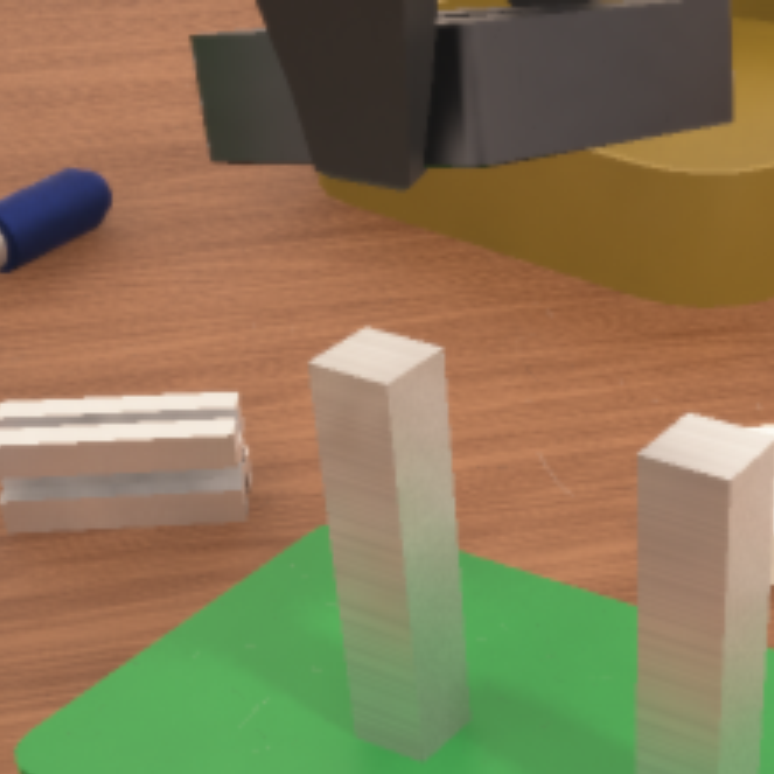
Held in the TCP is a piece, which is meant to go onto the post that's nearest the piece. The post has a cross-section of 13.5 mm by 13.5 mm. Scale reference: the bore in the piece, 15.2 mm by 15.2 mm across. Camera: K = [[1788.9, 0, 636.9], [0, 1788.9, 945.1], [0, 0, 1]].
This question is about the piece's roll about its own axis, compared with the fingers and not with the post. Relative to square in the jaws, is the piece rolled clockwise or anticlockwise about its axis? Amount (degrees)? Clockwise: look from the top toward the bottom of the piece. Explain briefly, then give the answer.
Across its bottom, its midline runs from (344, 141) to (622, 143)
Square in the fingers, that would run from (308, 147) to (653, 136)
So it's rolled about 18° clockwise
Answer: Clockwise, 18°
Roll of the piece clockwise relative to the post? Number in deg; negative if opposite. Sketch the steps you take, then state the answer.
Across its bottom, its midline runs from (344, 141) to (622, 143)
Matched to the post, that would run from (325, 144) to (639, 140)
So it's rolled about 8° clockwise
Answer: 8
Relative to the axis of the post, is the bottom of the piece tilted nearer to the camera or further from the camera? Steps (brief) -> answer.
If it were straight, the piece would be seen about 72° from end-on
It's seen about 85° from end-on
Its top leans 85 - 72 = 13° further from the camera, so its bottom points nearer to the camera
Answer: Nearer
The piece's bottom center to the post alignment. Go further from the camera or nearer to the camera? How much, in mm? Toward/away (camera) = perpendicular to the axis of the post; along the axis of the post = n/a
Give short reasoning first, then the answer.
Bottom at (474, 142), post at (375, 355)
Gap along the axis ≈ 27.9 mm
Pushed straight on, it lands at (486, 348)
Its miss has a component of 1.5 px further from the camera
Scale that way ≈ 3.08 px/mm
Offset = 1.5 / 3.08 = 0.5 mm
Answer: Nearer, 0.5 mm
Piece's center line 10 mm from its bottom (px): (466, 57)
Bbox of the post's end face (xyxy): [307, 327, 443, 384]
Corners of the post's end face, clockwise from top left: (307, 362), (365, 327), (443, 347), (386, 384)
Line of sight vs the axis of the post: 66°
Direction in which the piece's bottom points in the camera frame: [0.06, 0.87, 0.48]
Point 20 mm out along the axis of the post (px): (361, 210)
